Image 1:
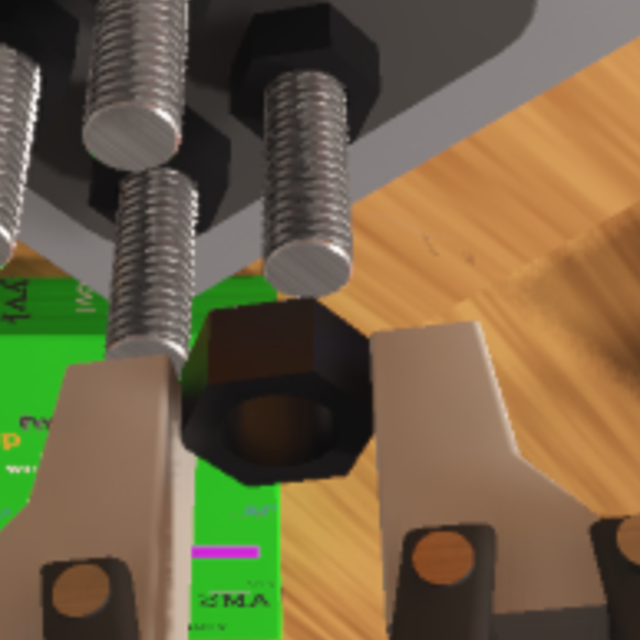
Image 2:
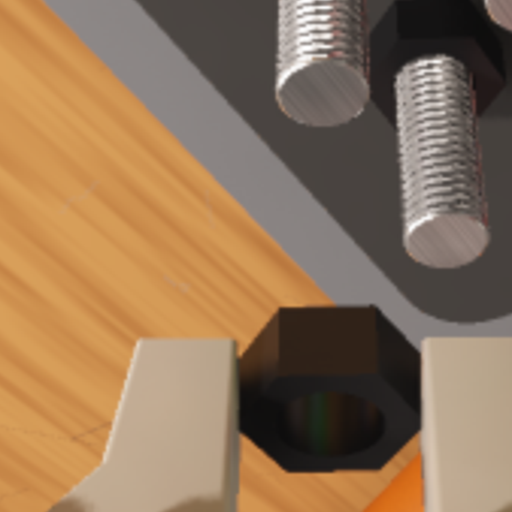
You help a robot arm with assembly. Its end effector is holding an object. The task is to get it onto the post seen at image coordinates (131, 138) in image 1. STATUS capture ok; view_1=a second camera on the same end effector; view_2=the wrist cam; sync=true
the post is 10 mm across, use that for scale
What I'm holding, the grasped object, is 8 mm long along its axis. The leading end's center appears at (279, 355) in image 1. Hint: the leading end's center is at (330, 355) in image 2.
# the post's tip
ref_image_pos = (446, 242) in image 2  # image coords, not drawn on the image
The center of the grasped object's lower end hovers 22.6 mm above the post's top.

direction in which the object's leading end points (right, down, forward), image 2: [0.00, -0.70, 0.72]

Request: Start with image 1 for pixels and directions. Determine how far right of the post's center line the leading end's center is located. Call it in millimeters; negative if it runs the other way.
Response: 14.9
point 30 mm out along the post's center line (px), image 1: (109, 382)

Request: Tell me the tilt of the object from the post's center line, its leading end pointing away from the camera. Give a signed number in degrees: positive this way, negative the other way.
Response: 0

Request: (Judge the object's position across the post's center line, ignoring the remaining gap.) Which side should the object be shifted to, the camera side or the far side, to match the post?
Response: The camera side, 4.9 mm.

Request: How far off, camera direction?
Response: 4.9 mm too far from the camera.
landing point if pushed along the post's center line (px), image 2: (329, 193)

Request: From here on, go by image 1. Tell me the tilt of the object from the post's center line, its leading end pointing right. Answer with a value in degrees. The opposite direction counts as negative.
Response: 0
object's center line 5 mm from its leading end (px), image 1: (279, 399)
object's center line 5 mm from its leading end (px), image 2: (330, 395)
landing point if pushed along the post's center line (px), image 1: (278, 179)
